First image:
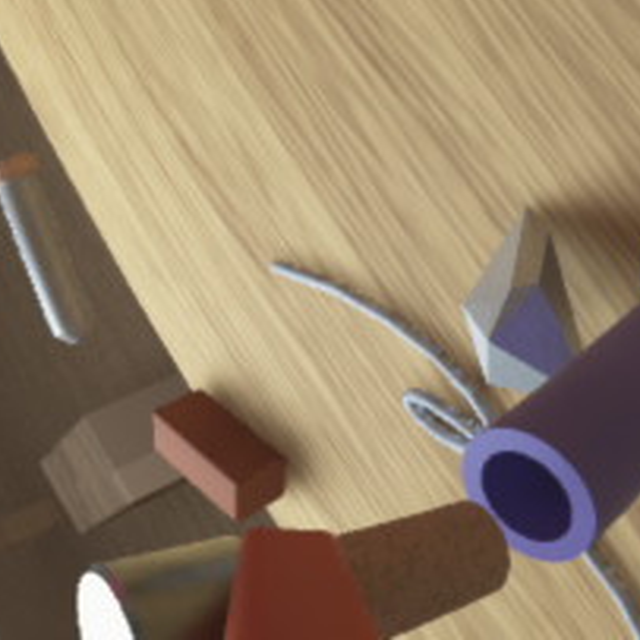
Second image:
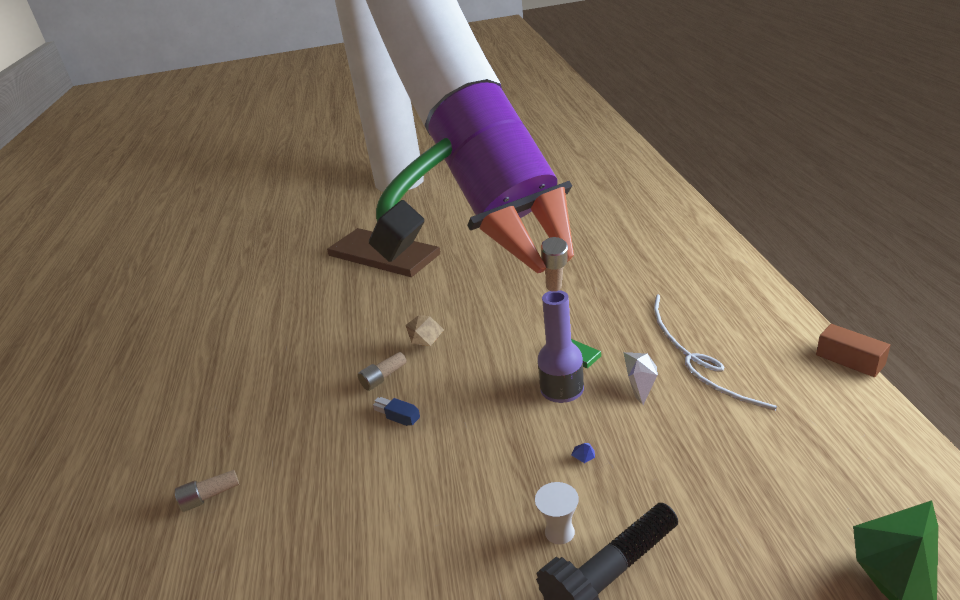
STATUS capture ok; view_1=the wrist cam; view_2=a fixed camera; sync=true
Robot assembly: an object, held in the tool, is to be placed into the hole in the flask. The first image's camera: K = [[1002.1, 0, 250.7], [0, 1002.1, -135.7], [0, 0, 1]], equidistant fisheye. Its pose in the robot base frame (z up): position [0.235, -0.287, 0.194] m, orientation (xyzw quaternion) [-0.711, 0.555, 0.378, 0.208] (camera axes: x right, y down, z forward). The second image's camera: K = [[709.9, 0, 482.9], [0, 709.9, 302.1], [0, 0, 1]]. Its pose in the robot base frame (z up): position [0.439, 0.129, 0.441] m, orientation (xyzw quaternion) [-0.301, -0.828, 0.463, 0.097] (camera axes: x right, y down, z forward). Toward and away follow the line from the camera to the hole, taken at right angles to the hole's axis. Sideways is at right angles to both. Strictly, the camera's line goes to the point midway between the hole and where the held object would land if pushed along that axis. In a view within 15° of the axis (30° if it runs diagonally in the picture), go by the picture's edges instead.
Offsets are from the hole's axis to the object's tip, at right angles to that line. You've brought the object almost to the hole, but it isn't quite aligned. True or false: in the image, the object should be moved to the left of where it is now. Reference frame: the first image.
True
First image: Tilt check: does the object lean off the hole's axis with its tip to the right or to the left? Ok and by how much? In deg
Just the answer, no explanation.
16 degrees right
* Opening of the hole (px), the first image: [525, 497]
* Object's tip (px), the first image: [474, 547]
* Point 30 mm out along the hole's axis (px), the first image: [359, 626]
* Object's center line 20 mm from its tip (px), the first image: [336, 596]
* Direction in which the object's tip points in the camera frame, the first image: [0.88, 0.07, 0.46]
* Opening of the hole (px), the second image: [555, 297]
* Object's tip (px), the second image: [553, 285]
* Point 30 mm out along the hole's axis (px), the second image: [553, 266]
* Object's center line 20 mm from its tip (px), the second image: [554, 269]
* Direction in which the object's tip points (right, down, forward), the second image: [0.06, 0.65, 0.76]
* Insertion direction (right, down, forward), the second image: [0.12, 0.83, 0.55]
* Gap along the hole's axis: 11.1 mm
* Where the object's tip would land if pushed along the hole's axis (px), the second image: [554, 296]
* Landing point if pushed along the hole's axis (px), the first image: [530, 501]
